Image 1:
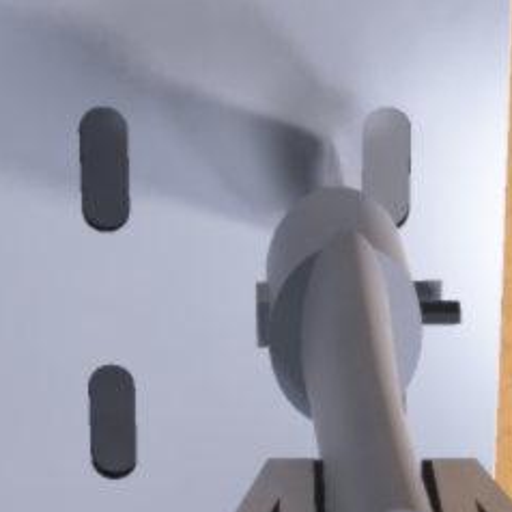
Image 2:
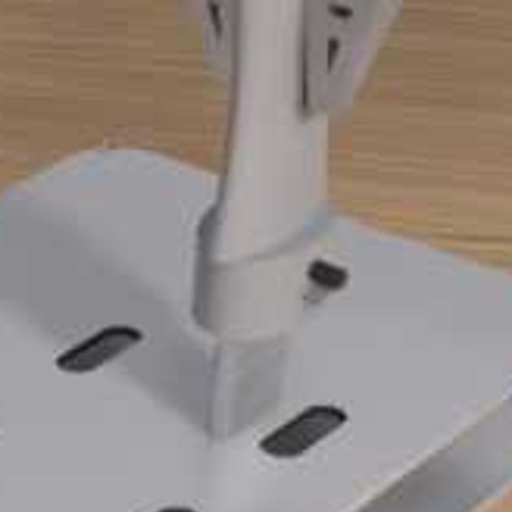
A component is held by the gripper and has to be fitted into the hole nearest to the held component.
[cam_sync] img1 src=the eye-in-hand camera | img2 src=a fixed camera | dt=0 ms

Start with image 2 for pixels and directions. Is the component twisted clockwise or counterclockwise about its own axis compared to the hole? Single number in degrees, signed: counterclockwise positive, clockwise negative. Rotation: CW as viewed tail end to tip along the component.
0
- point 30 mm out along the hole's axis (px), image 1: [406, 265]
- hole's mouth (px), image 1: [386, 170]
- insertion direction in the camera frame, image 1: [0.00, -0.20, 0.98]

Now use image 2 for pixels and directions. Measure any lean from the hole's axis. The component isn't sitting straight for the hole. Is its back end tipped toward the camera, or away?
Toward

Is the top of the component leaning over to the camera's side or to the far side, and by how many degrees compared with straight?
To the camera's side, 5 degrees.
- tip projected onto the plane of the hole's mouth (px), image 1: [322, 192]
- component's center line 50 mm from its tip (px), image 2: [276, 135]
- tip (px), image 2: [244, 415]
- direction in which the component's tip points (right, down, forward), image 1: [-0.05, -0.27, 0.96]

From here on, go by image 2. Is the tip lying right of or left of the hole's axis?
left
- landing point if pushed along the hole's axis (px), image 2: [244, 420]
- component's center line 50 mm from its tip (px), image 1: [358, 418]
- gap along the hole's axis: 1 mm

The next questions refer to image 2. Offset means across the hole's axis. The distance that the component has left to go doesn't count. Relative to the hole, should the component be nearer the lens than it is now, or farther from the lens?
Nearer

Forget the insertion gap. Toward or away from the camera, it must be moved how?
Toward the camera
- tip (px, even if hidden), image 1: [323, 194]
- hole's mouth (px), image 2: [303, 431]

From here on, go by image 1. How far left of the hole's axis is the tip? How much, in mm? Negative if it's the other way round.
10
